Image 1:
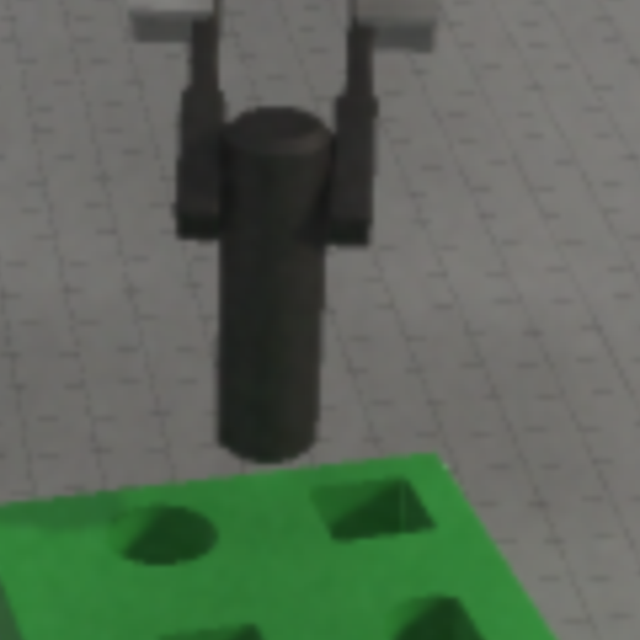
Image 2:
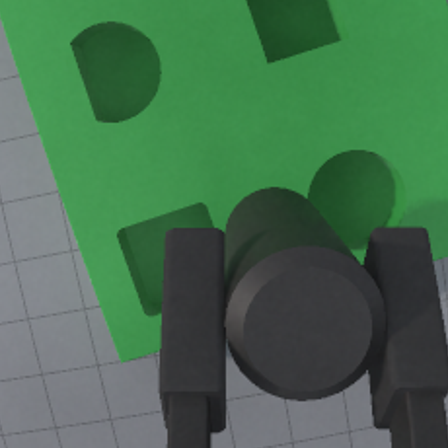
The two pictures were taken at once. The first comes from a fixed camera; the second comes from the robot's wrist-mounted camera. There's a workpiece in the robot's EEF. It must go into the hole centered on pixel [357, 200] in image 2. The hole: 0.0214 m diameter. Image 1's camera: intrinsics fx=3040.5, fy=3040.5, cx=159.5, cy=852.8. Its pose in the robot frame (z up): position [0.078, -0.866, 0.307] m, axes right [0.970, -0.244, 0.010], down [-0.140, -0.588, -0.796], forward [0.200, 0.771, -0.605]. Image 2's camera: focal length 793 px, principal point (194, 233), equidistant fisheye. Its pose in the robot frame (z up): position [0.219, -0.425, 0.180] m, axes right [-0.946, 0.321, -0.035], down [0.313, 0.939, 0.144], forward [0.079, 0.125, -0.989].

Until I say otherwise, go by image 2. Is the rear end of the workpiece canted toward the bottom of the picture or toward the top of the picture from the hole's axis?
Down
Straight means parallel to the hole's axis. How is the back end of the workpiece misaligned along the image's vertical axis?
Tilted down
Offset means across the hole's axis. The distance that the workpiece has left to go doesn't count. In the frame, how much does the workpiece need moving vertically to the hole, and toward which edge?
5.0 mm, toward the top edge
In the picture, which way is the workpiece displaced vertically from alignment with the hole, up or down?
Down
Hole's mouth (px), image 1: (160, 534)
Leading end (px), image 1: (266, 444)
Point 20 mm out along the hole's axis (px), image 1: (161, 439)
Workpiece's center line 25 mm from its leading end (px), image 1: (270, 318)
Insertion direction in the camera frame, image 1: [-0.01, 0.80, 0.60]
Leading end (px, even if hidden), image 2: (274, 235)
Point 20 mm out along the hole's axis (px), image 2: (375, 211)
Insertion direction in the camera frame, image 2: [0.04, -0.14, 0.99]
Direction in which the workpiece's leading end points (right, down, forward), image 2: [0.04, -0.17, 0.98]
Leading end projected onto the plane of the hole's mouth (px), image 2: (268, 223)
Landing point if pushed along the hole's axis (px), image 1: (263, 525)
